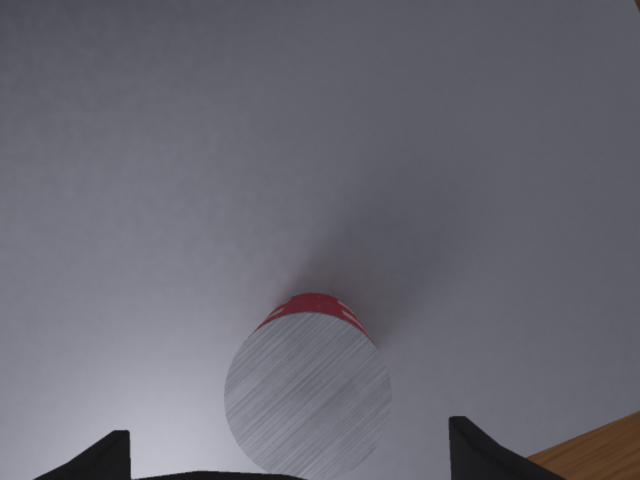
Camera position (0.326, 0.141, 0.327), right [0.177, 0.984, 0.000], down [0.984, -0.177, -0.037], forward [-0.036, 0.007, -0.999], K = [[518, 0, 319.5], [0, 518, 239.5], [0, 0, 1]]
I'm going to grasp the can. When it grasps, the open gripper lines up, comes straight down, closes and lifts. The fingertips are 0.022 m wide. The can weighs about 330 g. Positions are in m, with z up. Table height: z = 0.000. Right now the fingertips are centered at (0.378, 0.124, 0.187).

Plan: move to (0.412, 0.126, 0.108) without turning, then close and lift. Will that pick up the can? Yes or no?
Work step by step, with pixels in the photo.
Open fingertips: (218, 473) and (422, 464)
Their height above the table: 0.108 m
Way in: clear.
The fingers overlap it by 0.014 m from their tips.
They meet a corner or a slope.
That's too steep for friction to hold.
Answer: No

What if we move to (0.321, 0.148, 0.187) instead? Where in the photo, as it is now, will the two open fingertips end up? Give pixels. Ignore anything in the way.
(183, 244) and (497, 231)

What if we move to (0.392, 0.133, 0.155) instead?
(200, 466) and (460, 455)
